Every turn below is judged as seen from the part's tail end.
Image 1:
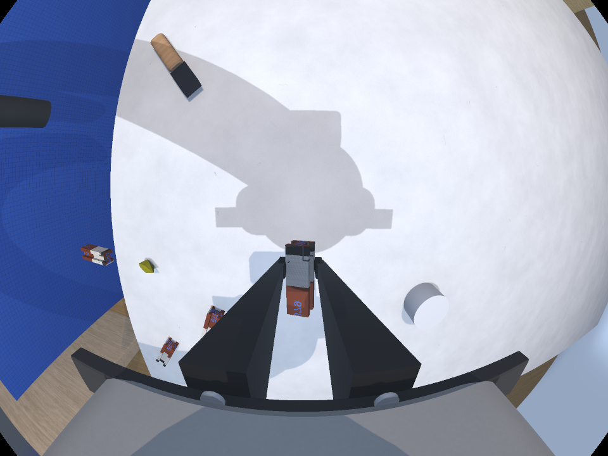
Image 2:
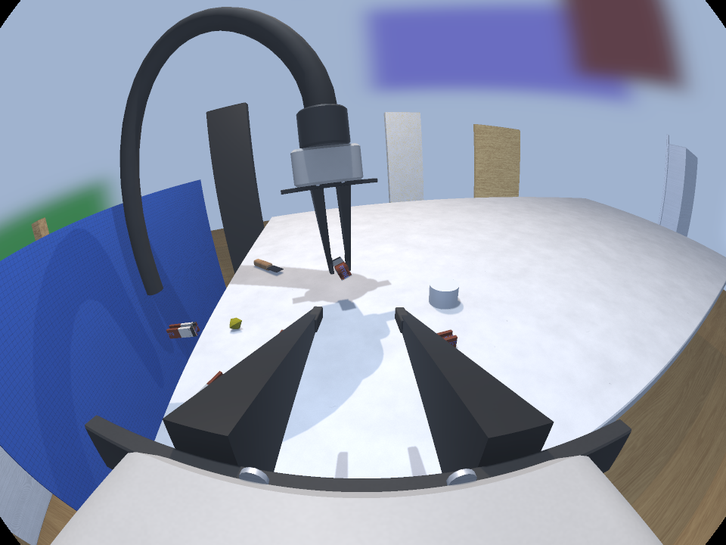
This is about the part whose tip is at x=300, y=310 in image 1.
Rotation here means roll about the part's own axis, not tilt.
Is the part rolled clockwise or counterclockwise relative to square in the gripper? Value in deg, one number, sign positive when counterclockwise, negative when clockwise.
-17.8
